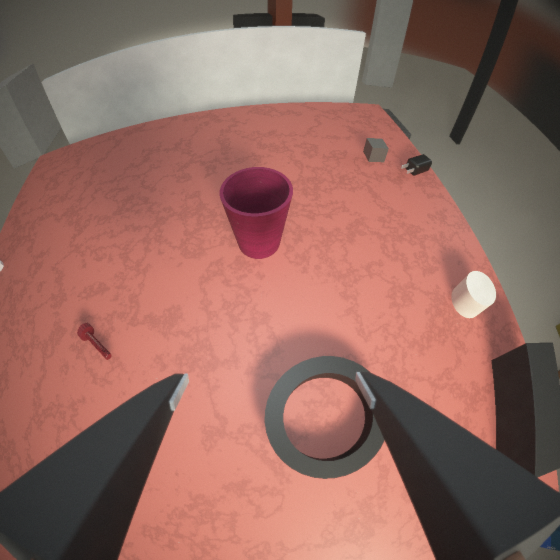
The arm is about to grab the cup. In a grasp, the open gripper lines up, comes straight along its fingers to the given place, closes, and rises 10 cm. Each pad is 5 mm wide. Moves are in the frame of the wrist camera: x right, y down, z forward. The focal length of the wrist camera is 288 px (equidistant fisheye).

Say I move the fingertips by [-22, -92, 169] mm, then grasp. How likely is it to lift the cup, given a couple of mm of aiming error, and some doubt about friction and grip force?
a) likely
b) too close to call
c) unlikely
b
